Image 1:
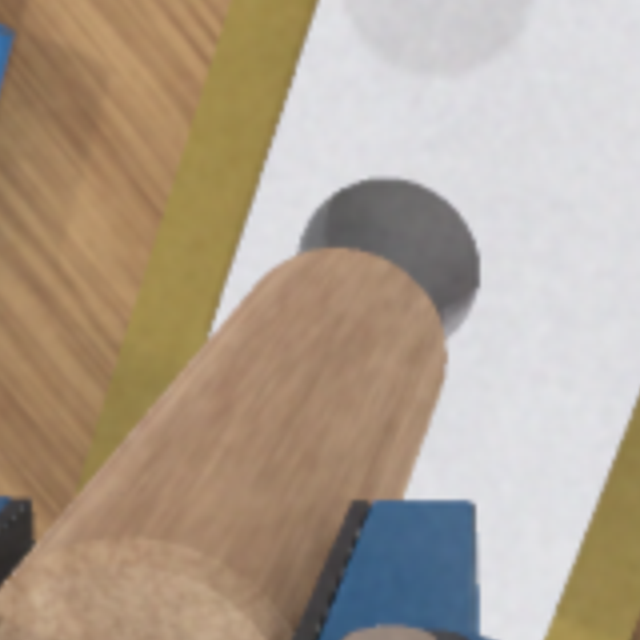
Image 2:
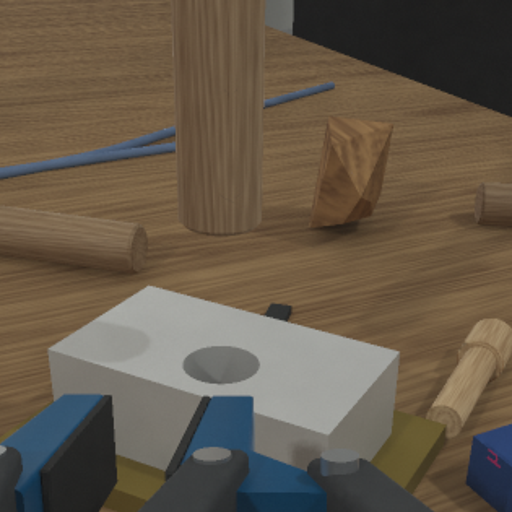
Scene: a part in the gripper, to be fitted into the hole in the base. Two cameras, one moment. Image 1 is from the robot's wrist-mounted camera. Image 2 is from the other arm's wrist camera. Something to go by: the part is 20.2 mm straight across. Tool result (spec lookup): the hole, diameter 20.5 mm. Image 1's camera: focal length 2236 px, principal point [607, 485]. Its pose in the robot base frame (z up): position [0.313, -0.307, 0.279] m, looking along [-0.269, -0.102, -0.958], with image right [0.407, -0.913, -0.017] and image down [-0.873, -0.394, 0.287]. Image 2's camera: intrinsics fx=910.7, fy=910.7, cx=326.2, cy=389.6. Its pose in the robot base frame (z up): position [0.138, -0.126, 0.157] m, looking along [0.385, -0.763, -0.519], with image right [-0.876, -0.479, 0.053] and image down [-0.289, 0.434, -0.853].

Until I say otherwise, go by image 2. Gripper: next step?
It's lined up and straight, so guide it straight in.
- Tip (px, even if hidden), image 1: [341, 352]
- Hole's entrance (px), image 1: [388, 269]
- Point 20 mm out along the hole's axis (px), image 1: [366, 307]
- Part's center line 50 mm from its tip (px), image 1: [250, 510]
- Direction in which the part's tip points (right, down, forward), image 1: [0.02, -0.29, 0.96]
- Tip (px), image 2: [220, 222]
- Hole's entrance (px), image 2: [221, 364]
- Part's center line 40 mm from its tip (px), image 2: [218, 50]
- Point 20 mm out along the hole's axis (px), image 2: [220, 296]
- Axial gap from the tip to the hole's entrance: 39.8 mm
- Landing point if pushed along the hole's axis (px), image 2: [221, 364]
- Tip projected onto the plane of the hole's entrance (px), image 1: [388, 269]
